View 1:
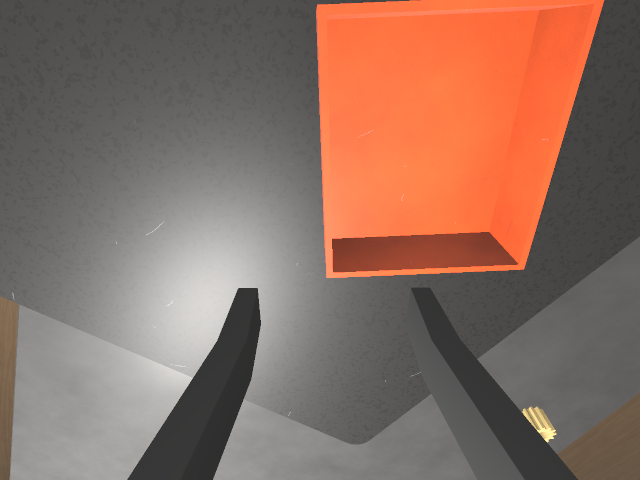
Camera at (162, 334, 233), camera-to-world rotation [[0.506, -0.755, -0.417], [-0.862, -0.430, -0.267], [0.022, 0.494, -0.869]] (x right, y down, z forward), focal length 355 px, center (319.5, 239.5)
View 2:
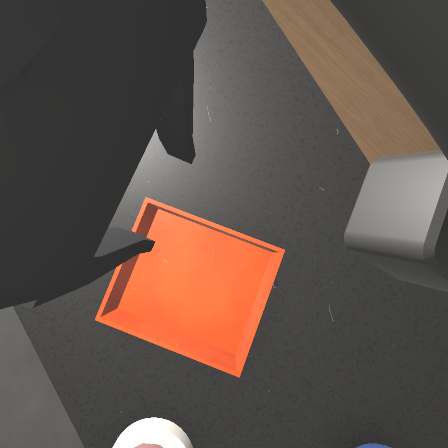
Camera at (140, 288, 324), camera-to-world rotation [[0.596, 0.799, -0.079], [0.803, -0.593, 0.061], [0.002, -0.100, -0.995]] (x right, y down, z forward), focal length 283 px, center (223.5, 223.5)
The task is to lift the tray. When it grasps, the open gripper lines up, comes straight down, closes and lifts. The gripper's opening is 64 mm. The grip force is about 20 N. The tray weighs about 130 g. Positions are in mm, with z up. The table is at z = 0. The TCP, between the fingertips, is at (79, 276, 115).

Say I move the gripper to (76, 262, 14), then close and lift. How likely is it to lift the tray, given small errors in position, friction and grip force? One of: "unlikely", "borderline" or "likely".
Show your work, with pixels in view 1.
Open fingertips: (293, 222) and (386, 222)
Their height above the table: 14 mm
Way in: clear.
The fingers overlap it by 33 mm from their tips.
Width at the pads: 5 mm
Once gripped, the pads press on it head-on.
Weight: about 130 g
Center of mass: (424, 147), 79 mm horizontally from the middle of where it's gripped
The pads can hold that.
Answer: likely

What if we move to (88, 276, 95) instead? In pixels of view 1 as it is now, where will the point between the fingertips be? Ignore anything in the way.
(341, 266)

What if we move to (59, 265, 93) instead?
(327, 313)

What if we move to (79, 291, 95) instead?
(304, 267)

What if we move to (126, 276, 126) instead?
(406, 237)

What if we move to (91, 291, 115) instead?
(315, 272)

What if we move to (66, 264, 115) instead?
(341, 336)

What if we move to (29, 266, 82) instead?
(299, 335)

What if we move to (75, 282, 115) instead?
(316, 308)
